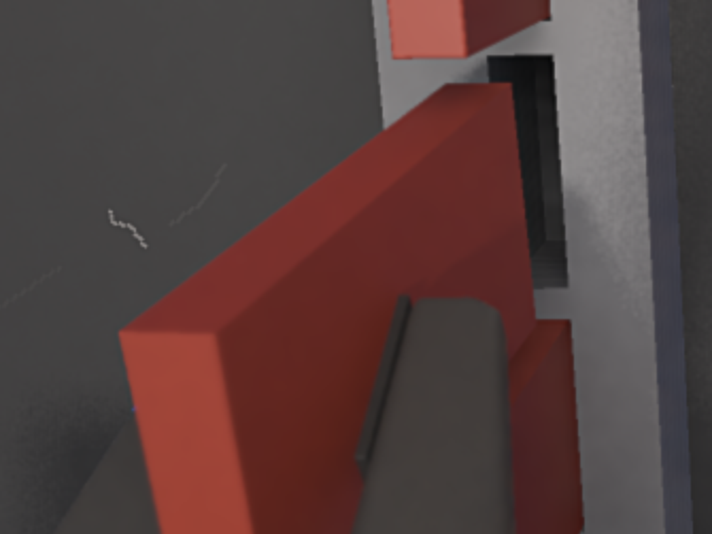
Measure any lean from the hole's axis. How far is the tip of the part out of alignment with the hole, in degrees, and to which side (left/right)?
6.1 degrees, right

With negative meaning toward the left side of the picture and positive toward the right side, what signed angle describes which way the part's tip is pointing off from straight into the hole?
+6.1°

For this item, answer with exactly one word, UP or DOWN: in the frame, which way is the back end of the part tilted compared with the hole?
DOWN

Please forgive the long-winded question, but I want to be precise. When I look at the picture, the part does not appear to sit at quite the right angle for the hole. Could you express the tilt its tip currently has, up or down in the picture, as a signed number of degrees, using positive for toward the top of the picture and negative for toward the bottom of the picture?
+7.3°
